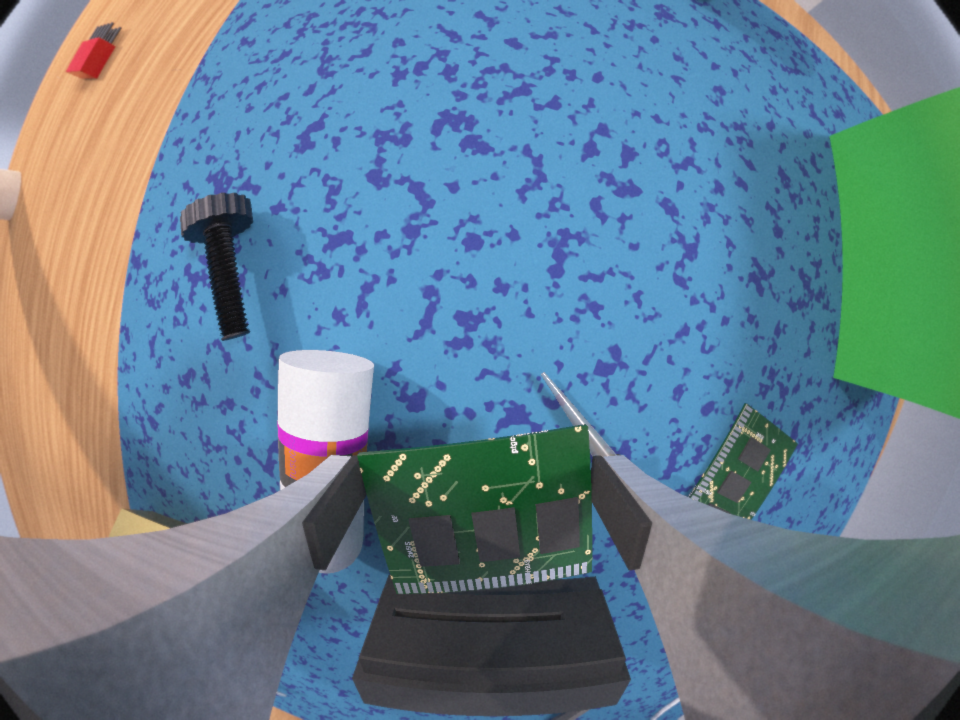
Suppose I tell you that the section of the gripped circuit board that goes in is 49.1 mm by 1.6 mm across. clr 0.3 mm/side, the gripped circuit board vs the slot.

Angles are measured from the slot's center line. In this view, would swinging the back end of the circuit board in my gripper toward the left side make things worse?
Yes
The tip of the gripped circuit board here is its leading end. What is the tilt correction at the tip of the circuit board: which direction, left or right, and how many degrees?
Left, 8°
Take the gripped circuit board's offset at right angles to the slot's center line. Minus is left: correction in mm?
-4.0 mm
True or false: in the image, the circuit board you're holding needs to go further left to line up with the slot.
True
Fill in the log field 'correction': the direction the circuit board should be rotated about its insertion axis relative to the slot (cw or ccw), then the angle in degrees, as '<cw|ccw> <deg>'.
cw 2
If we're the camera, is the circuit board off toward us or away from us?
toward us
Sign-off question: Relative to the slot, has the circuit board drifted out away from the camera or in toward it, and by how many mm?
In toward the camera, 7.1 mm
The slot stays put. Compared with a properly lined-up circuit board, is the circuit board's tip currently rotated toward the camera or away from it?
The tip is rotated 3° toward the camera.
